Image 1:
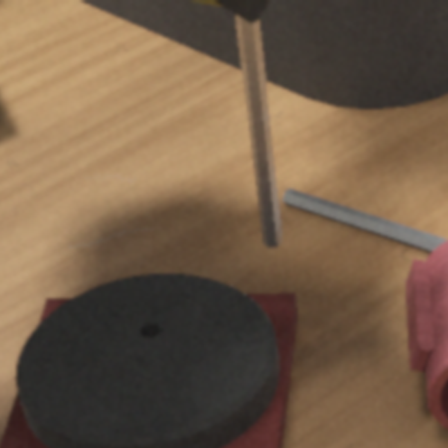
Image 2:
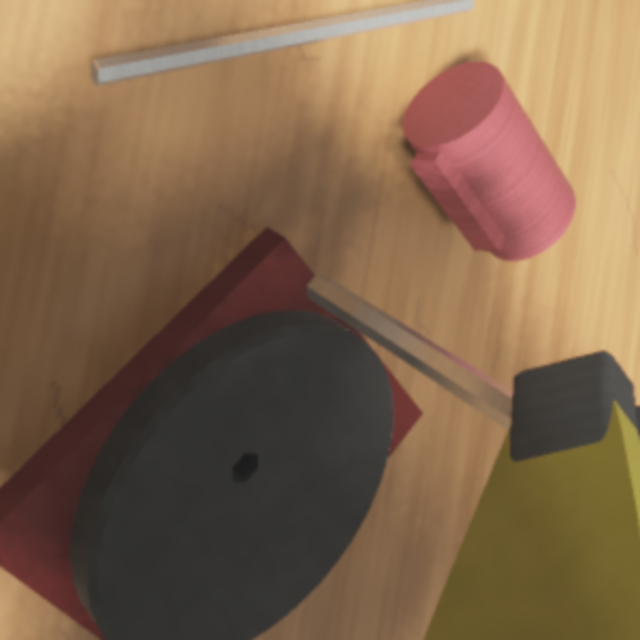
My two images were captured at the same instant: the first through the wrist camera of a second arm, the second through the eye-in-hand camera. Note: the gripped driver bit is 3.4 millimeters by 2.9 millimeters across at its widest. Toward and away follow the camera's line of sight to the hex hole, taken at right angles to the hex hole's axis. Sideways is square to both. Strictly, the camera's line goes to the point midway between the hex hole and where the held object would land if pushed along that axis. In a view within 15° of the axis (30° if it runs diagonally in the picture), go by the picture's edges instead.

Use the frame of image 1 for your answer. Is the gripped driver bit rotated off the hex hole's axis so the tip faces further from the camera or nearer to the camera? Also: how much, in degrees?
1° further

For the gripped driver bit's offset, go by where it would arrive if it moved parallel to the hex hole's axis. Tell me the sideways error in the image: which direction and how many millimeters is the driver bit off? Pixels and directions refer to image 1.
Right, 22.1 mm

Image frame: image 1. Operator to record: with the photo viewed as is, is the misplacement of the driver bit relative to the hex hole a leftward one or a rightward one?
Rightward

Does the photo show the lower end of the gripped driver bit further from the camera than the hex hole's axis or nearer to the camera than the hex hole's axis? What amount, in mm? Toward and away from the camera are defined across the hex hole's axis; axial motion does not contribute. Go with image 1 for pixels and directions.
11.6 mm further

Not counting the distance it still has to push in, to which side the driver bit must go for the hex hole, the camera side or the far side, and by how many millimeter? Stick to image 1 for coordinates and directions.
To the camera side, 11.6 mm.
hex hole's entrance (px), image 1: (151, 330)
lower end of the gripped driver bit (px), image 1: (272, 243)
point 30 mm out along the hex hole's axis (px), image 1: (117, 168)
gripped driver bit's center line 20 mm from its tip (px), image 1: (260, 136)
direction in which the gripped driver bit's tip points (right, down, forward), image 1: [0.10, 0.64, 0.76]
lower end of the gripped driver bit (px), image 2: (316, 286)
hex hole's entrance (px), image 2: (245, 467)
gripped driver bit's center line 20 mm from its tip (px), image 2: (408, 345)
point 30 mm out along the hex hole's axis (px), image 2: (377, 595)
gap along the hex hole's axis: 4.9 mm
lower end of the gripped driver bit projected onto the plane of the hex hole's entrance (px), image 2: (297, 273)
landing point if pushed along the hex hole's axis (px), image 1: (275, 267)

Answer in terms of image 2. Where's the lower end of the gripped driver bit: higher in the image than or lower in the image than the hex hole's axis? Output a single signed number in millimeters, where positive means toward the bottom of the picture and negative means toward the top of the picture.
-20.8

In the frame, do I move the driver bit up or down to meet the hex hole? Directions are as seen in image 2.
down
